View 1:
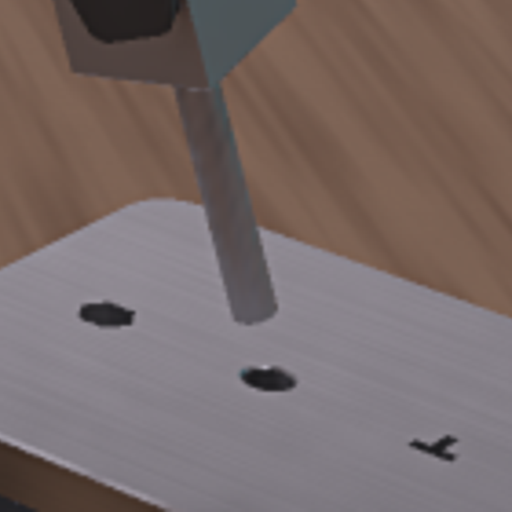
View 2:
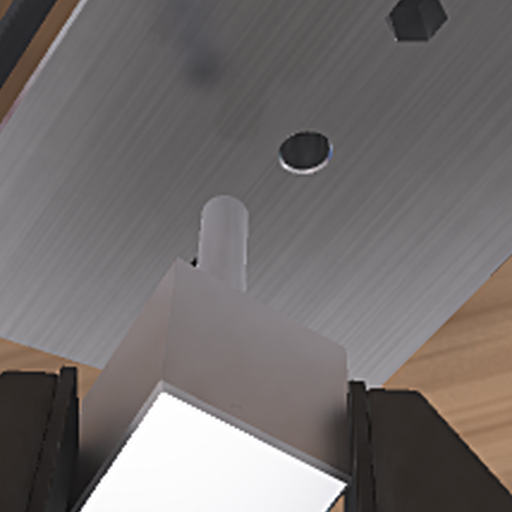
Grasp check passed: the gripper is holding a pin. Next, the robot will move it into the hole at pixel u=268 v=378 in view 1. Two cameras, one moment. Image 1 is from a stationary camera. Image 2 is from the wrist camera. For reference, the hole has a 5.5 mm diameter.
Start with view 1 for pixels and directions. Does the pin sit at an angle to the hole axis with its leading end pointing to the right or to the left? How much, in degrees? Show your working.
Leading end at [254, 311]
30 mm back along its center line: [187, 47]
If it were straight, that would be at [281, 27]
The difference has a component of 91.8 px to the left
At about 10.35 px/mm, that's 91.8 / 10.35 = 8.9 mm
Its tail end leans asin(8.9 / 30) = 17° that way, so its leading end points to the right
Answer: 17° right
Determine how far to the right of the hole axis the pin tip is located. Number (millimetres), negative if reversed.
-2.0
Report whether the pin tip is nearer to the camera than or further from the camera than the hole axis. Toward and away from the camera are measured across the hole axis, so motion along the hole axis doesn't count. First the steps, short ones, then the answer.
View 1: leading end at [254, 311], hole at [268, 378]
View 2: leading end at [225, 216], hole at [305, 152]
Let g be the gap along the axis, d the offset away from view 1's camera, and s the offset to the right in view 1
s ≈ -2.0 mm
In view 1 it looks 6.3 mm out along the axis: 0.9 g + 0.43 d = 6.3
In view 2 it looks -9.3 mm across the axis (right is positive): 0.98 d - 0.22 s = -9.3
Solving: g = 11.7 mm, d = -9.9 mm
Answer: nearer
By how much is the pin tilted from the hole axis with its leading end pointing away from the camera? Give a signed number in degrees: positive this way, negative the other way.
8
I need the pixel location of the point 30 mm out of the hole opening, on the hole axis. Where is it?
[294, 104]
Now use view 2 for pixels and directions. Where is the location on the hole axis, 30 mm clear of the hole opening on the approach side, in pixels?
[347, 356]
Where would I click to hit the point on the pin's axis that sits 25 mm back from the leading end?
[215, 339]
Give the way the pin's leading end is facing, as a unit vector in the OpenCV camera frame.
[-0.03, -0.51, 0.86]
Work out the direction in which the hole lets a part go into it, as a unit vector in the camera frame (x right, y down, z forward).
[-0.15, -0.74, 0.65]
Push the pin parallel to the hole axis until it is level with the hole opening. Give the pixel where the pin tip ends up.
[214, 141]
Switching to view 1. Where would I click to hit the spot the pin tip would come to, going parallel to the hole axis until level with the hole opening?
[244, 419]
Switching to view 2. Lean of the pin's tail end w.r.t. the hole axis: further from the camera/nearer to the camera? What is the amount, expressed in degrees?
18° nearer
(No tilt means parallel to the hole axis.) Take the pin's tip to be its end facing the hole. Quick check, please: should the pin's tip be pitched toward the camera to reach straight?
Yes
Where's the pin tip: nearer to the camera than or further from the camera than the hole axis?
nearer
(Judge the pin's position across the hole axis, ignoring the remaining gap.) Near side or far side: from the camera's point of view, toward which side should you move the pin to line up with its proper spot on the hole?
Far side
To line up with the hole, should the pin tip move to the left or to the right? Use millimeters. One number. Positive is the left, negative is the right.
-9.5
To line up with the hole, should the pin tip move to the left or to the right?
right
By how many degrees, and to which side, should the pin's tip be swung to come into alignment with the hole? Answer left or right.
5 degrees, left
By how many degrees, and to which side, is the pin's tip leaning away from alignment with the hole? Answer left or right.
5 degrees, right
